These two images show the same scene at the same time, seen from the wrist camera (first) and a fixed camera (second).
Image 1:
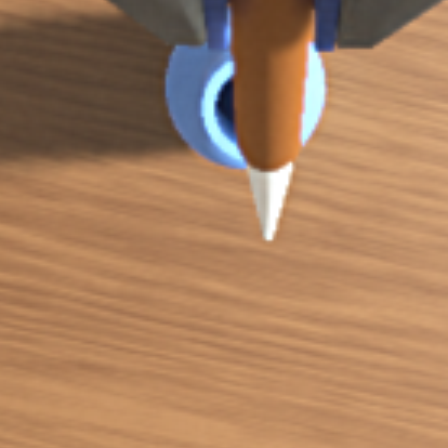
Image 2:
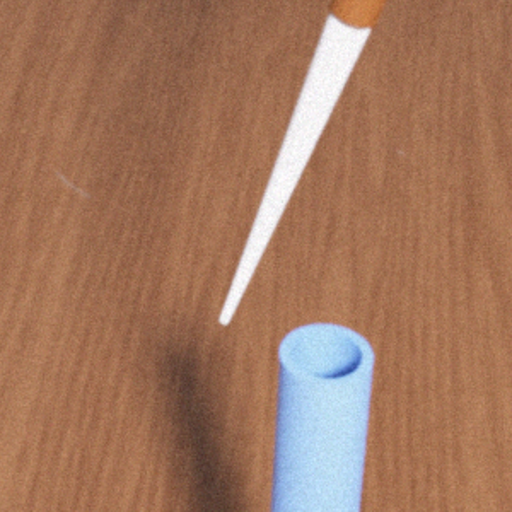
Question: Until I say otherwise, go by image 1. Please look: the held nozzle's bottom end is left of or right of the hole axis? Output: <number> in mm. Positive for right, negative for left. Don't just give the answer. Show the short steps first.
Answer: Leading end at (267, 235), hole at (253, 108)
Gap along the axis ≈ 8.5 mm
Pushed straight in, it lands at (265, 227)
Its miss has a component of 11.6 px right
Scale that way ≈ 7.37 px/mm
Offset = 11.6 / 7.37 = 1.6 mm
Answer: 1.6
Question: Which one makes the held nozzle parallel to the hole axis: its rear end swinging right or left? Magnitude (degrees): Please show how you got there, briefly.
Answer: Leading end at (267, 235)
50 mm back along its center line: (269, 141)
If it were straight, that would be at (282, 295)
The difference has a component of 12.9 px left
At about 9.61 px/mm, that's 12.9 / 9.61 = 1.3 mm
Its rear end leans asin(1.3 / 50) = 1° that way, so its leading end points right
Answer: Right, 1°
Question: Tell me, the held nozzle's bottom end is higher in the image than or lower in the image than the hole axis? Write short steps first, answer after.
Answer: Leading end at (267, 235), hole at (253, 108)
Gap along the axis ≈ 8.5 mm
Pushed straight in, it lands at (265, 227)
Its miss has a component of 118.6 px down in the image
Scale that way ≈ 7.58 px/mm
Offset = 118.6 / 7.58 = 15.6 mm
Answer: Lower
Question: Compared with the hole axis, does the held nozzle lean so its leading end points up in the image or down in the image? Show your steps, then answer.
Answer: Leading end at (267, 235)
50 mm back along its center line: (269, 141)
If it were straight, that would be at (282, 295)
The difference has a component of 150.8 px up in the image
At about 9.79 px/mm, that's 150.8 / 9.79 = 15.4 mm
Its rear end leans asin(15.4 / 50) = 18° that way, so its leading end points down in the image
Answer: Down
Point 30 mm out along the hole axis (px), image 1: (259, 123)
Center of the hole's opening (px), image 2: (326, 354)
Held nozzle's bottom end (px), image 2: (223, 320)
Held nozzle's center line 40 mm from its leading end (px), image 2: (323, 84)
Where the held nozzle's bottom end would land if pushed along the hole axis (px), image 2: (222, 367)
